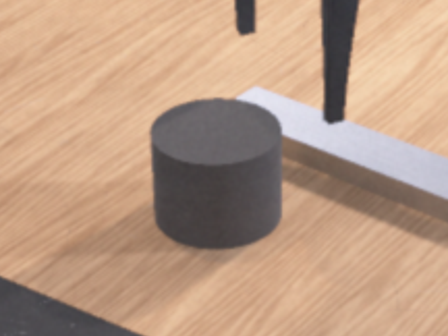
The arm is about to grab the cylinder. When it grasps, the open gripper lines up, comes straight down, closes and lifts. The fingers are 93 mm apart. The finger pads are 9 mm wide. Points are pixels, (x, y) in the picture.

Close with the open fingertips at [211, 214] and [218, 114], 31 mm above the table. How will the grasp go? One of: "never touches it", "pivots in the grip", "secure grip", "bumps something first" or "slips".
secure grip
